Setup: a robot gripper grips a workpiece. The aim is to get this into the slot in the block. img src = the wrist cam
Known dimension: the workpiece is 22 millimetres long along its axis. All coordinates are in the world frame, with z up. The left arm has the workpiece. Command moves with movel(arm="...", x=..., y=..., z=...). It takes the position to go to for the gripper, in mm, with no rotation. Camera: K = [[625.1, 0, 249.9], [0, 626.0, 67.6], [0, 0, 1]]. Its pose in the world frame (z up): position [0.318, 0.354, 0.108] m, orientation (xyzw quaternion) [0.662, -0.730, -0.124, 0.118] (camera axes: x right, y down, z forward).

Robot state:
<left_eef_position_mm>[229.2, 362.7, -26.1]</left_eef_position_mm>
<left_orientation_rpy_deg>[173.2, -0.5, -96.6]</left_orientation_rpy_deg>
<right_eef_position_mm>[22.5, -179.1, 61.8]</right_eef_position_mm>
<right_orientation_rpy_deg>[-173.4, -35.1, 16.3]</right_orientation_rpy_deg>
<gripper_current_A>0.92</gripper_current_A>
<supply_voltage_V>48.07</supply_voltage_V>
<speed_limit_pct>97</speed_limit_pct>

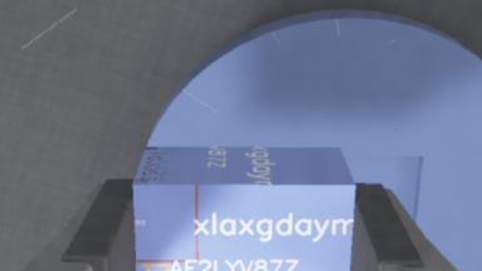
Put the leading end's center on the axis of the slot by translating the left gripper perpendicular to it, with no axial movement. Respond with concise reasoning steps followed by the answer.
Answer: Now at [229.2, 362.7, -26.1]
Move by [-24.4, -28.8, 0.0]
x: 229.2 - 24.4 = 204.8
y: 362.7 - 28.8 = 333.9
z: -26.1 + 0.0 = -26.1
Answer: movel(arm="left", x=204.8, y=333.9, z=-26.1)
